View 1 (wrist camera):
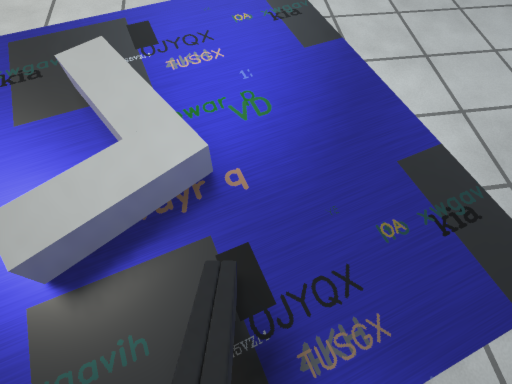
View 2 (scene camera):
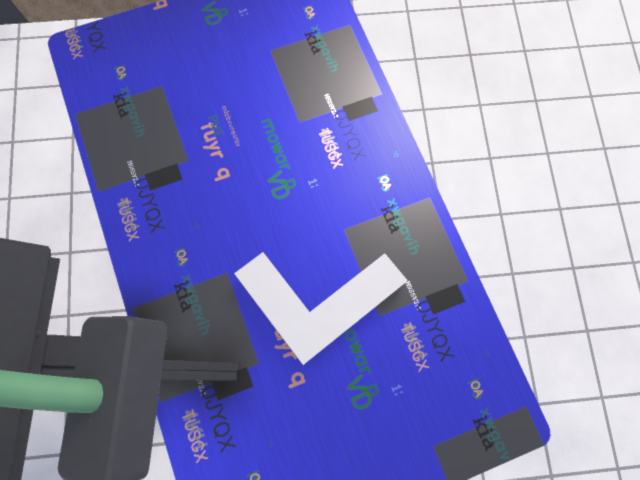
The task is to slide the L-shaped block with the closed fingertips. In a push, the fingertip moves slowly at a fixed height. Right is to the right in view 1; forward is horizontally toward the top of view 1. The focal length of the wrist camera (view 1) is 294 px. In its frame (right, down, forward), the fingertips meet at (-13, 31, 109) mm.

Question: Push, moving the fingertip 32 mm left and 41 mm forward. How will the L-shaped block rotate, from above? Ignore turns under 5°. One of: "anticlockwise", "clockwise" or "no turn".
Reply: no turn

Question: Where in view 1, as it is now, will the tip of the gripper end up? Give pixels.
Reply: (152, 180)
